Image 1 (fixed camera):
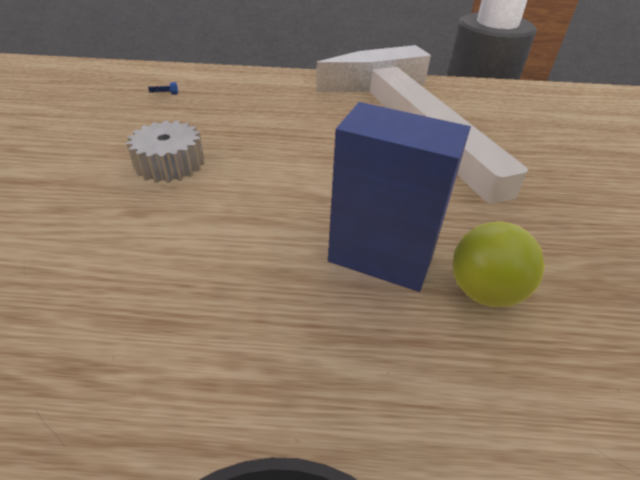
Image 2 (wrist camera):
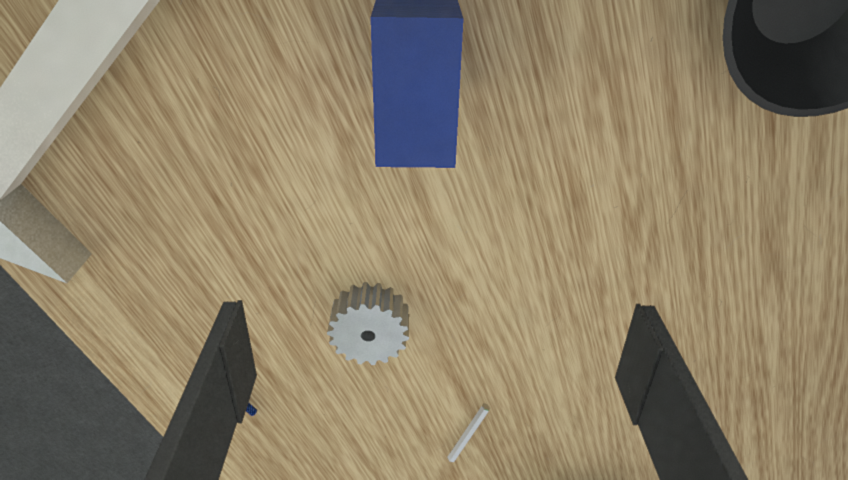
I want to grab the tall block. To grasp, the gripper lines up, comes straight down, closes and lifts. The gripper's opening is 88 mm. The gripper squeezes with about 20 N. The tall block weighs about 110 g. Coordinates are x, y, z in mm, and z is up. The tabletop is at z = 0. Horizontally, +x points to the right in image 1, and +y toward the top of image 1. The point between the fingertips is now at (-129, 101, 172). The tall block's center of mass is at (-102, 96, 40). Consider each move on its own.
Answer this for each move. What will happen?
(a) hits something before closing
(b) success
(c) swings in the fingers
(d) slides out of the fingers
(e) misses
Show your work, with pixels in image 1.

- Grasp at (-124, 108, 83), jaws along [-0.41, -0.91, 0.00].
Open fingertips: (311, 154) and (382, 74)
Their height above the table: 83 mm
Way in: clear.
Between the pads: nothing. They close 2 mm short of it.
Answer: e

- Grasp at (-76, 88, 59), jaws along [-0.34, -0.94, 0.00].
Open fingertips: (441, 243) and (464, 137)
Their height above the table: 59 mm
Way in: clear.
The fingers overlap it by 22 mm from their tips.
Width at the pads: 29 mm
Once gripped, the pads press on it head-on.
Weight: about 110 g
Center of mass: (391, 201), 23 mm horizontally from the middle of where it's gripped
The pads can hold that.
Answer: b

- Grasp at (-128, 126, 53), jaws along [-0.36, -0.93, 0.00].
Open fingertips: (306, 192) and (362, 112)
Their height above the table: 53 mm
Way in: clear.
The fingers overlap it by 28 mm from their tips.
They meet a corner or a slope.
That's too steep for friction to hold.
Answer: d

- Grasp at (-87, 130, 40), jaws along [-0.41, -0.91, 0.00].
Open fingertips: (385, 209) and (429, 130)
Their height above the table: 40 mm
Way in: a finger hits the tall block at (425, 141).
Answer: a

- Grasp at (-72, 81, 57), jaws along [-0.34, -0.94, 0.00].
Open fingertips: (456, 257) and (476, 145)
Their height above the table: 57 mm
Way in: clear.
The fingers overlap it by 23 mm from their tips.
Width at the pads: 29 mm
Once gripped, the pads press on it head-on.
Weight: about 110 g
Center of mass: (391, 201), 25 mm horizontally from the middle of where it's gripped
The pads can hold that.
Answer: b

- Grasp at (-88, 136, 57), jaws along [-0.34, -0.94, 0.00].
Open fingertips: (394, 174) and (425, 99)
Their height above the table: 57 mm
Way in: a finger hits the tall block at (429, 135).
Answer: a
